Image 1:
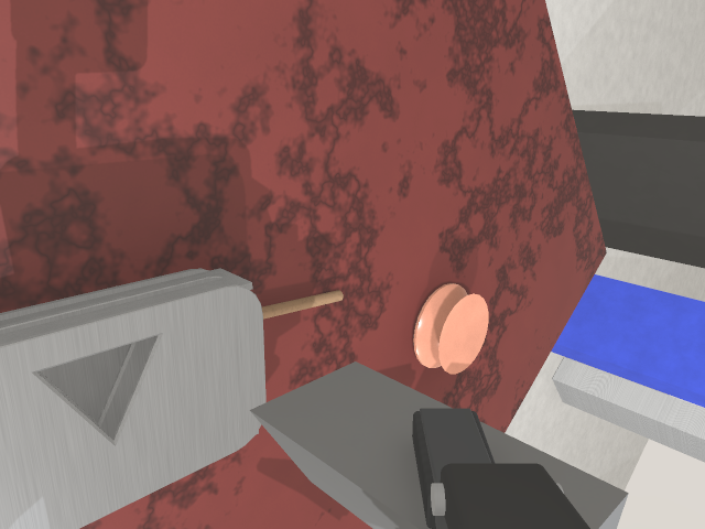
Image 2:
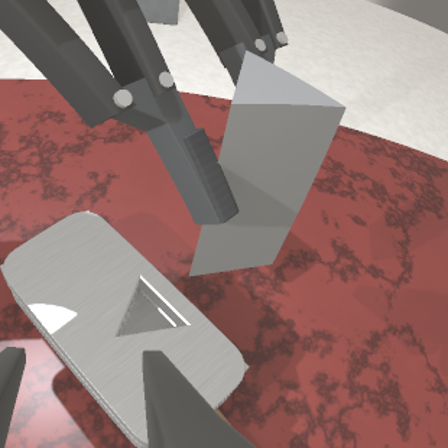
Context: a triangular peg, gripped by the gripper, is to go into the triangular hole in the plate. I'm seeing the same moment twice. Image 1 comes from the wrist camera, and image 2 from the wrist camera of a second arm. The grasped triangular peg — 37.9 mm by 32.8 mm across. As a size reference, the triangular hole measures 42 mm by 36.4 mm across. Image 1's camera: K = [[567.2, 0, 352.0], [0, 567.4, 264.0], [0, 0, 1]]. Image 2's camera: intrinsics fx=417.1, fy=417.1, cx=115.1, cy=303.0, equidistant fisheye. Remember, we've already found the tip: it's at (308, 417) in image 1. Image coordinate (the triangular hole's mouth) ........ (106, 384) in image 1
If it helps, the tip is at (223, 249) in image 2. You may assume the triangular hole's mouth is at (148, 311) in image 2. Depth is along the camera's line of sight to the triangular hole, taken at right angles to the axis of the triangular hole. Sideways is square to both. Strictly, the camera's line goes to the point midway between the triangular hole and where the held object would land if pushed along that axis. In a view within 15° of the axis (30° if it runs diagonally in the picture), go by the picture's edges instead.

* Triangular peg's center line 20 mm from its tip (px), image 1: (356, 448)
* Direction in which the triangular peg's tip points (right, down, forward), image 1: [-0.69, -0.21, 0.69]
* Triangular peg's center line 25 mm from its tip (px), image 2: (237, 209)
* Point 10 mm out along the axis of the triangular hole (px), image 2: (149, 303)
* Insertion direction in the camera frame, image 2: [0.01, 0.48, 0.88]
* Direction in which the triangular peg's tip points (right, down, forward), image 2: [0.00, 0.50, 0.87]
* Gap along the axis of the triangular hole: 0.0802 m
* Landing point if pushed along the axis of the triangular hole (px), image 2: (194, 330)
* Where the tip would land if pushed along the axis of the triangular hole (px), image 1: (174, 330)
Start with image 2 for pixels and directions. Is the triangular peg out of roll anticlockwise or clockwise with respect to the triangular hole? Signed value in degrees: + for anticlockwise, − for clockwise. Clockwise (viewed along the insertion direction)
1.0
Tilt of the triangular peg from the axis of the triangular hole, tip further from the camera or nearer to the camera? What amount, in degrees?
Nearer, 1.2°
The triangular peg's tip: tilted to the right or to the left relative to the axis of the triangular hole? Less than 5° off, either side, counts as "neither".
neither
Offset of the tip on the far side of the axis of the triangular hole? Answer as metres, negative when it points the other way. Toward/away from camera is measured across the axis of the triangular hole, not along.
-0.0049
